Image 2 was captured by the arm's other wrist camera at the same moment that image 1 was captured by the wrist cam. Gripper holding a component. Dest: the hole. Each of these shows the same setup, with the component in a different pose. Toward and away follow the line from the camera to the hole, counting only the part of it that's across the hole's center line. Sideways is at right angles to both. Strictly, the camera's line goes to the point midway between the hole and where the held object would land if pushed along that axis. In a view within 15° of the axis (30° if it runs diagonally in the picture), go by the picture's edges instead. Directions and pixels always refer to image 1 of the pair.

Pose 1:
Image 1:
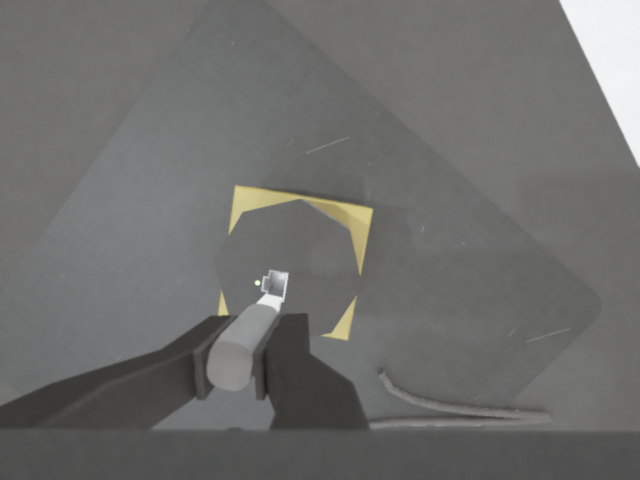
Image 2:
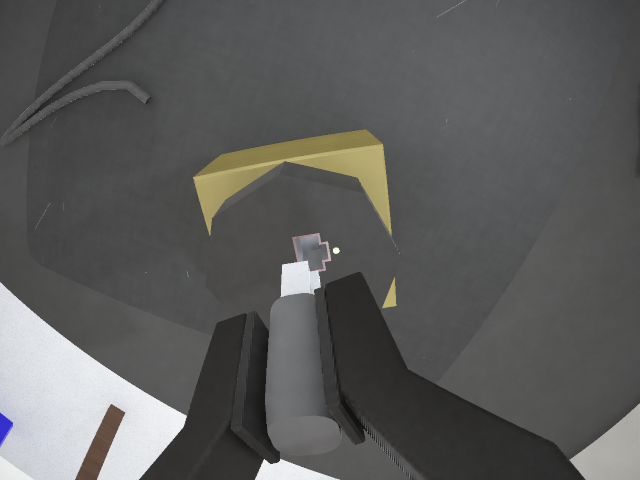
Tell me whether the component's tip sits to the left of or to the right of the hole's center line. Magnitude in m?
right, 0.003 m
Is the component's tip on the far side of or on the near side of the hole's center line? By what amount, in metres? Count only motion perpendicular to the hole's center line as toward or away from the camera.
far side, 0.002 m
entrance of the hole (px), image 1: (276, 286)

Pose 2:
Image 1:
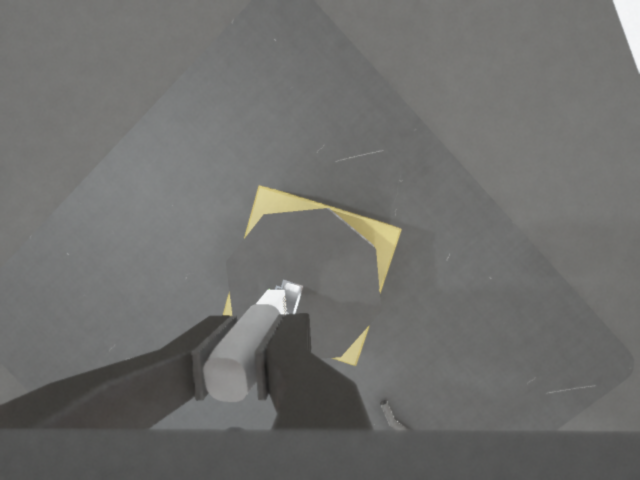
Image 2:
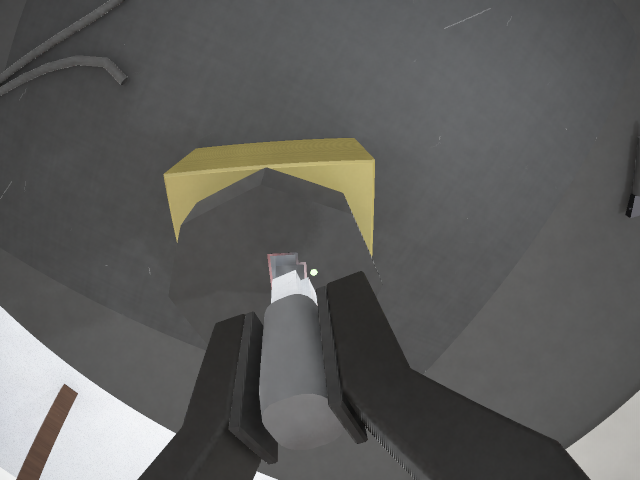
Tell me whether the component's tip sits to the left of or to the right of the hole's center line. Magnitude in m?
left, 0.002 m
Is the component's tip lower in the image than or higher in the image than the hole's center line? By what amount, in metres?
0.000 m
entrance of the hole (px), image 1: (288, 298)

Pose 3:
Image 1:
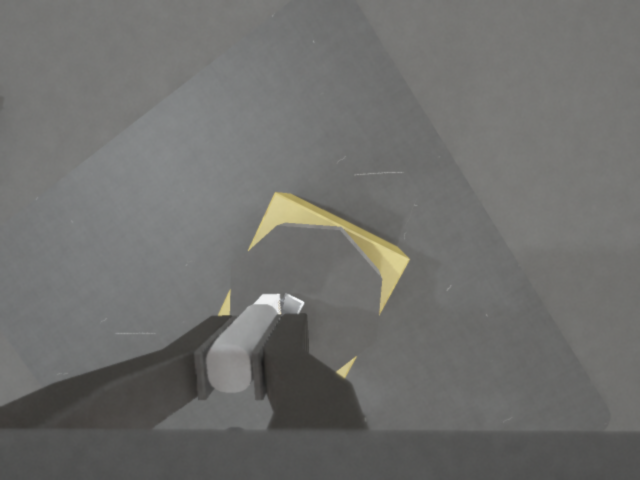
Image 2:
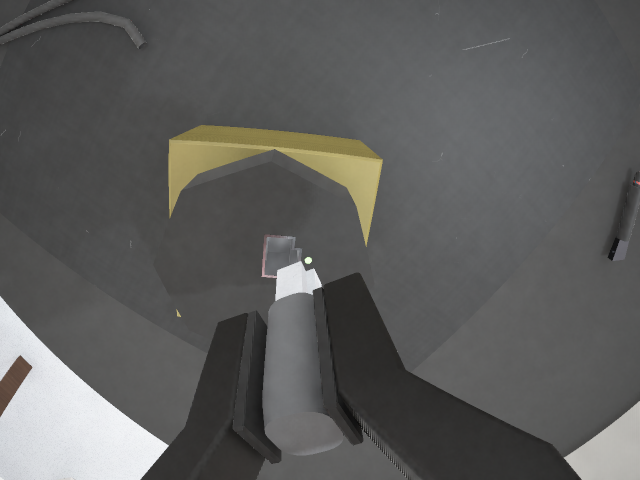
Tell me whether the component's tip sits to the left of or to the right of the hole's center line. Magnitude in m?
left, 0.004 m
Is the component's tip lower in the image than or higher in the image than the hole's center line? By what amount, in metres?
higher, 0.004 m
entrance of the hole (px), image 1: (287, 311)

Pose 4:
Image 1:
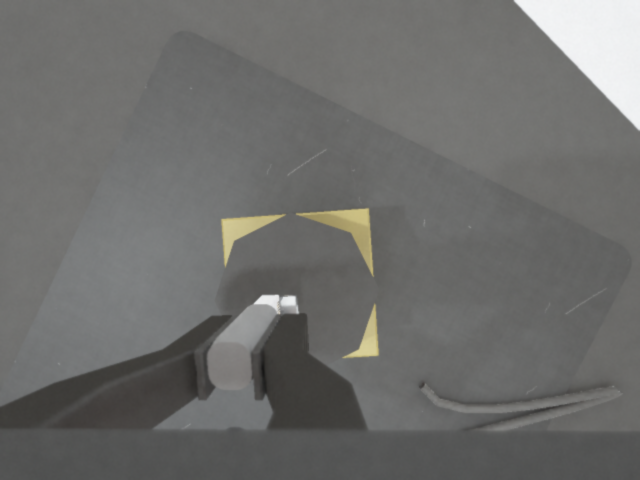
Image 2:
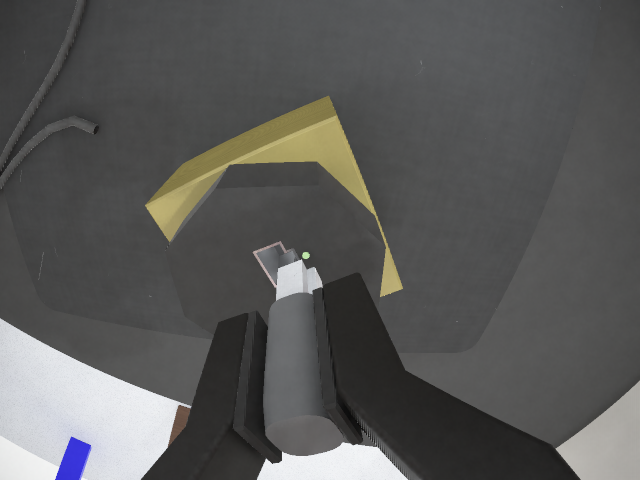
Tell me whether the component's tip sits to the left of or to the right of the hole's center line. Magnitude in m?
left, 0.006 m
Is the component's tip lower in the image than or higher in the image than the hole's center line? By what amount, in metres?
higher, 0.002 m
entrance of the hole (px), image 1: (287, 311)

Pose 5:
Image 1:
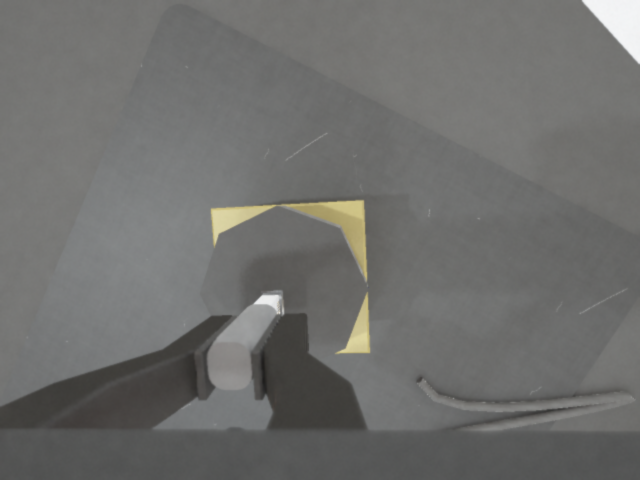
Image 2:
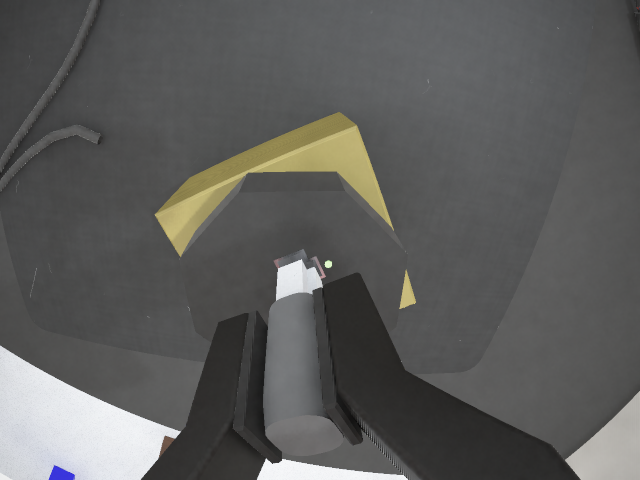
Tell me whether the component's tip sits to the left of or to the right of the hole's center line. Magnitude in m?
0.000 m
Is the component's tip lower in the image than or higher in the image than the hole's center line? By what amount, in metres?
0.000 m
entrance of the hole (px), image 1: (273, 307)

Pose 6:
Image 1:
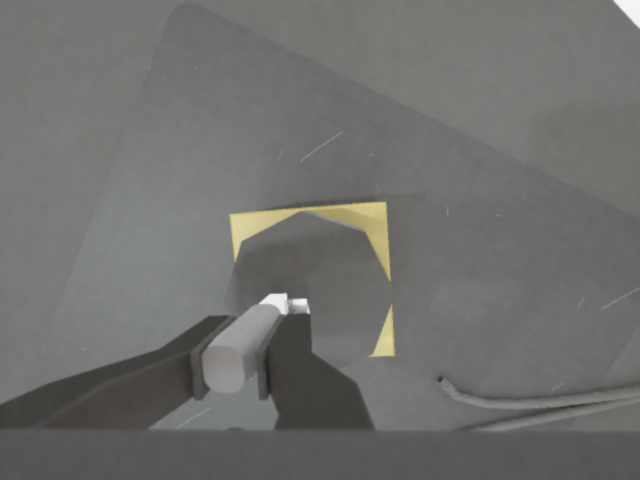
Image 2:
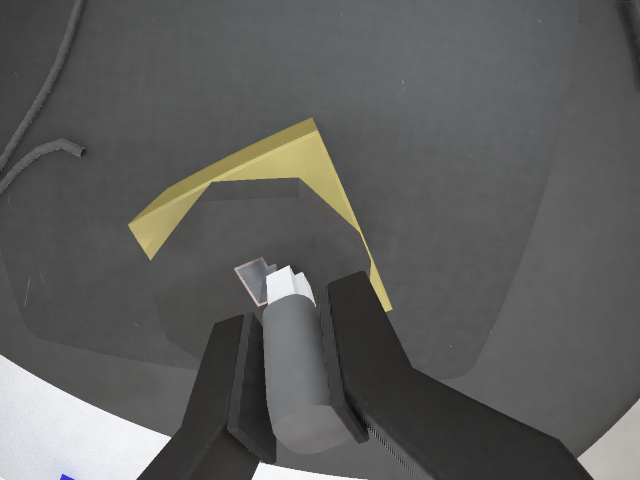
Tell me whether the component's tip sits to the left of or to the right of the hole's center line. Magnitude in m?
left, 0.007 m
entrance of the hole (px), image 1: (298, 314)
